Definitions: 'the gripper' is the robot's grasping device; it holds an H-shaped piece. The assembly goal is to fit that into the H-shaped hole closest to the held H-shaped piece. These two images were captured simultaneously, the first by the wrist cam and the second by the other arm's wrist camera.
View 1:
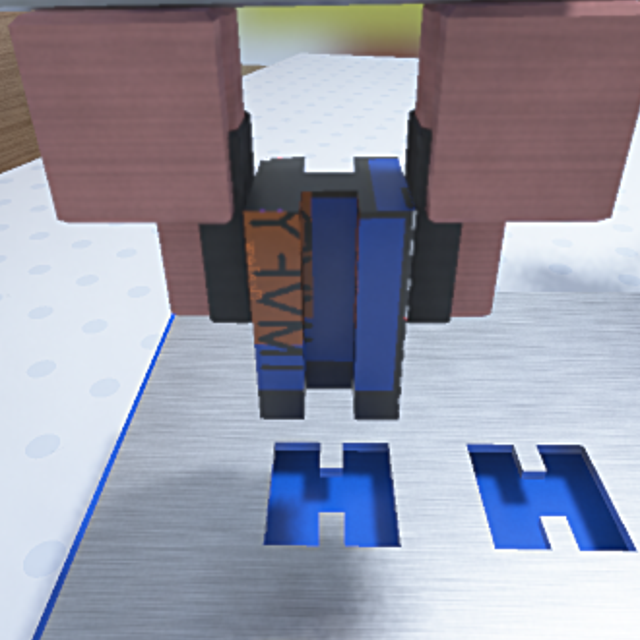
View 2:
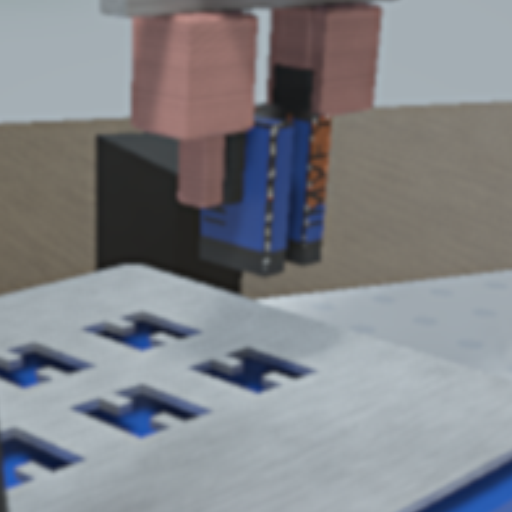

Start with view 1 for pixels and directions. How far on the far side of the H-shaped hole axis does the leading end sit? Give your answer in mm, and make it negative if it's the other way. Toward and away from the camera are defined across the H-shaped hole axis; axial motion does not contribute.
0.1
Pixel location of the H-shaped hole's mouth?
[331, 489]
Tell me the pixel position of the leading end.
[329, 374]
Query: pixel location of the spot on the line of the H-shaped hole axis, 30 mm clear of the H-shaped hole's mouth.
[331, 371]
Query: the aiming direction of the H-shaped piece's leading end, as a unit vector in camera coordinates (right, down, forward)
[0.02, 0.87, 0.49]
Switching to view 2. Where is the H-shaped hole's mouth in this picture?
[252, 369]
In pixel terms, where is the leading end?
[260, 260]
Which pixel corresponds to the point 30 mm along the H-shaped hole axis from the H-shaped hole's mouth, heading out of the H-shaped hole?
[259, 256]
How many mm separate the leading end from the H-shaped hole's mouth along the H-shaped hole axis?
29.1 mm
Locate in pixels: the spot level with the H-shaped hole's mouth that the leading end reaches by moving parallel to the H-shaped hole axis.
[254, 369]
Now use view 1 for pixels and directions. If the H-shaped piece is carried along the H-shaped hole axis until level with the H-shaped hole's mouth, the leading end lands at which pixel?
[329, 488]
